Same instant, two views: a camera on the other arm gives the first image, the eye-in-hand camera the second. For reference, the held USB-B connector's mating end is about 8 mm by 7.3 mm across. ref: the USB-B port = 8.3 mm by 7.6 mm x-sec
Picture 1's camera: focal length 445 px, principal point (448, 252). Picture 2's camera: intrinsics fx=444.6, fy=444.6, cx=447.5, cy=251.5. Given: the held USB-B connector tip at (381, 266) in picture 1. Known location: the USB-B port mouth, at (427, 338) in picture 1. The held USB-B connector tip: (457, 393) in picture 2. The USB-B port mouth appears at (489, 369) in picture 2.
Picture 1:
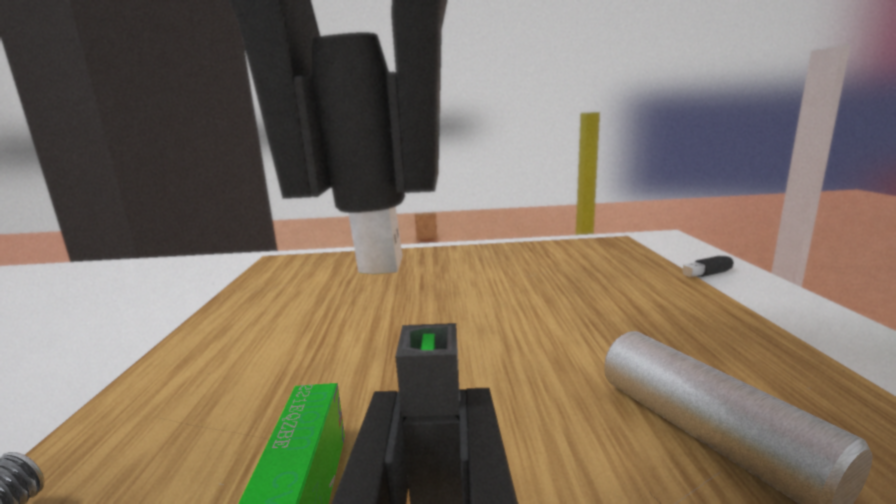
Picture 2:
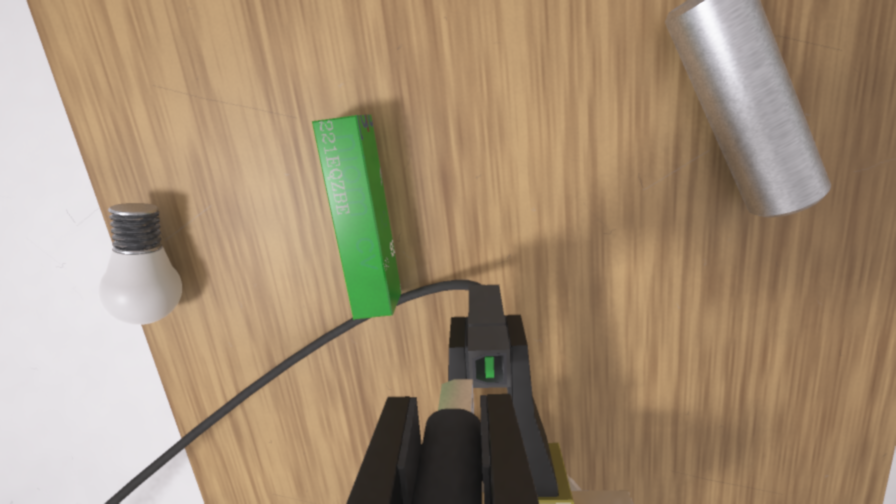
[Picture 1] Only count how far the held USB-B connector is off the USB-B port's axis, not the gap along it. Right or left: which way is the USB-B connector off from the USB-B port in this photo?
It's off to the left.
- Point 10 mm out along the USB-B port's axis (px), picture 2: (491, 392)

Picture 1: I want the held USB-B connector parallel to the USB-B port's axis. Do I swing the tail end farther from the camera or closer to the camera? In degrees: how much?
1.1 degrees farther

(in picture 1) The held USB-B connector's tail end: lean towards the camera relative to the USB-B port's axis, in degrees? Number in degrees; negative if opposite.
1.1
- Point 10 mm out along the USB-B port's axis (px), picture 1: (424, 290)
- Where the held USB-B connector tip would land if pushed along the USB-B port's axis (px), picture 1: (387, 332)

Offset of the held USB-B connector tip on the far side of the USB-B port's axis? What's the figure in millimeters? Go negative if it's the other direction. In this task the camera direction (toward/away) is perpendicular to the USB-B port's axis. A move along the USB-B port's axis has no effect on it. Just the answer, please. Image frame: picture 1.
4.2

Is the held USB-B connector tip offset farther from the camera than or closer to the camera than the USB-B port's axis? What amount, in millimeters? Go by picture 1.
4.2 mm farther
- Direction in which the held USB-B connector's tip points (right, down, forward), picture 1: [0.09, 0.93, 0.35]
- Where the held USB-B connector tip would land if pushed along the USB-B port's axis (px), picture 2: (459, 360)
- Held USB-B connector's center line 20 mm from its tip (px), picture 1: (364, 158)
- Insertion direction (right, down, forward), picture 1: [0.05, 0.95, 0.32]
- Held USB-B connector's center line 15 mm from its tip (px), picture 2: (453, 440)
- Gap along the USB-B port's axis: 13.9 mm

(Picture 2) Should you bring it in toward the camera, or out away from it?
Out away from it

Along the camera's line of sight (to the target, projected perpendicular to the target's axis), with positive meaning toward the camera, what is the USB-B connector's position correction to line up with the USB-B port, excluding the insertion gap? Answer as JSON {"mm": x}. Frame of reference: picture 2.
{"mm": -2.9}
